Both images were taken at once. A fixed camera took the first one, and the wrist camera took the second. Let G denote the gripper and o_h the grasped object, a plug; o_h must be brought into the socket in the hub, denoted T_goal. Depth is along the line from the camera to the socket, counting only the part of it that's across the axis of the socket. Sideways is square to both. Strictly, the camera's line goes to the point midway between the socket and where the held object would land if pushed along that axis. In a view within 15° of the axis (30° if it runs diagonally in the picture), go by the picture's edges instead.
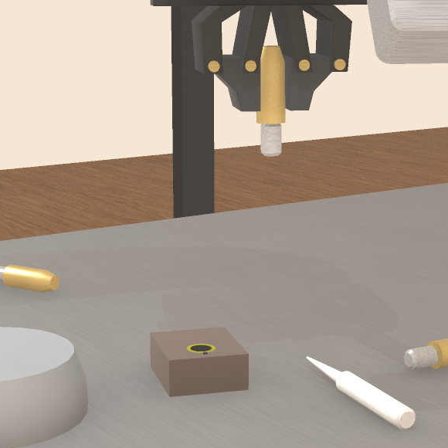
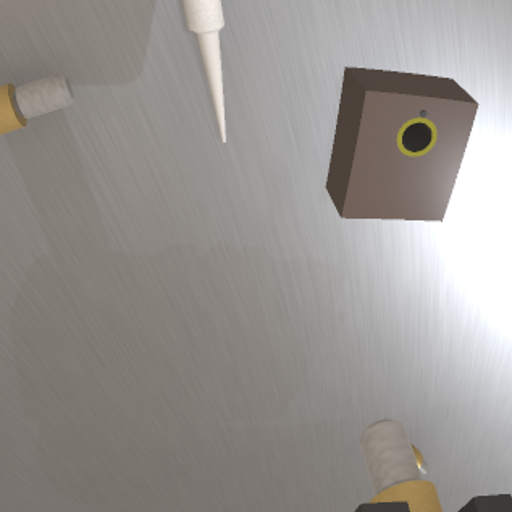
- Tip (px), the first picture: [271, 155]
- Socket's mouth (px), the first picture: [201, 348]
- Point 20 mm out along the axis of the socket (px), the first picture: [200, 302]
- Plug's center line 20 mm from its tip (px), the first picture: [270, 108]
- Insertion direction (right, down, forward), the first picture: [0.00, 0.97, 0.24]
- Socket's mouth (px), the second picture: [417, 137]
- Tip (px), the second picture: [380, 428]
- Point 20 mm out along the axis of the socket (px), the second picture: [449, 178]
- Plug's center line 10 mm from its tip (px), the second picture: [395, 477]
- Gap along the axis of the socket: 78.1 mm
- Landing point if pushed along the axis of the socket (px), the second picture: [287, 182]
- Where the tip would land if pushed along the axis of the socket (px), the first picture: [269, 331]
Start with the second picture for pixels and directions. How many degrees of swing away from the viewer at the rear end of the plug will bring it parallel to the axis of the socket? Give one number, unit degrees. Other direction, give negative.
-1
